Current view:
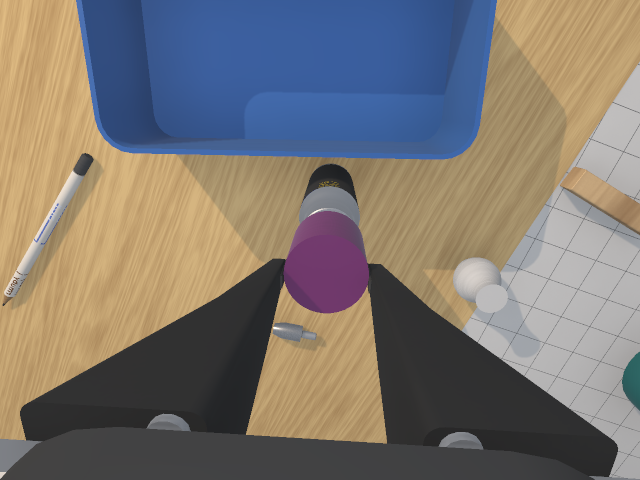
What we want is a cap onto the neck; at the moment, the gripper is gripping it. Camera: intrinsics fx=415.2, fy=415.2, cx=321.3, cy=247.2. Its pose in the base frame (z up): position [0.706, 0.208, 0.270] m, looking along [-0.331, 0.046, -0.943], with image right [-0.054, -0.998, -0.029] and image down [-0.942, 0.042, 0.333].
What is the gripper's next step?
It's lined up and straight, so push it straight on.
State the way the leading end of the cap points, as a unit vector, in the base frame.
[0.00, -0.01, -1.00]
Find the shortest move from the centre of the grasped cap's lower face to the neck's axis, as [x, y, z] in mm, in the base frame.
[-0.2, 0.0, 0.0]
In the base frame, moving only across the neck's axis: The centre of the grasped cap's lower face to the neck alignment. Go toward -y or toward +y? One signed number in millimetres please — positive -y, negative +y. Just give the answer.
0.0
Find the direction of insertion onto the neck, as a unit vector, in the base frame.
[0.00, 0.00, -1.00]
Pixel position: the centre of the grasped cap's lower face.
[328, 245]
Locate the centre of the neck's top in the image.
[328, 234]
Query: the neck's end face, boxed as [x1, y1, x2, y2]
[302, 209, 354, 259]
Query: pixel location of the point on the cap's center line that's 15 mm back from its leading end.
[327, 259]
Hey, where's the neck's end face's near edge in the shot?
[329, 209]
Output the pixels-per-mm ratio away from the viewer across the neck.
2.3
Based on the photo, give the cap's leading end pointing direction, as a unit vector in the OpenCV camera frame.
[0.04, -0.33, 0.94]
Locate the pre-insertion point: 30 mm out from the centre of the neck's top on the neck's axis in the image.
[327, 261]
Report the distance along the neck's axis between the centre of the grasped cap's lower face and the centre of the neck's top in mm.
13.6 mm
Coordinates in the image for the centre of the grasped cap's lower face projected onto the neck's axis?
[328, 245]
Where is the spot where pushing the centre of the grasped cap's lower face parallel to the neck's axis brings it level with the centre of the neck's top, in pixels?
[328, 234]
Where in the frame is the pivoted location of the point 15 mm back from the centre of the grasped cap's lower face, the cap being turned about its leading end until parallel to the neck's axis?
[327, 259]
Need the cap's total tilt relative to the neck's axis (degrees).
0
